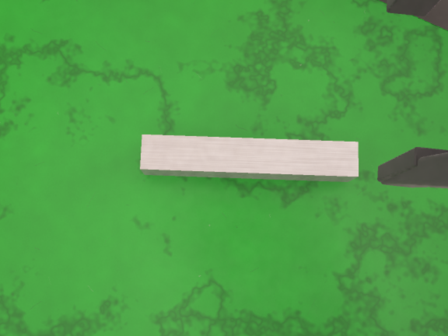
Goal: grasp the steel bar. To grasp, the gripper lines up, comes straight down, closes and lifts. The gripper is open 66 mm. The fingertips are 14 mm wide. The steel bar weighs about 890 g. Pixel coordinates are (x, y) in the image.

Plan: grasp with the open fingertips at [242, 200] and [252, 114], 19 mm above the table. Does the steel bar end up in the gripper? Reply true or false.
true
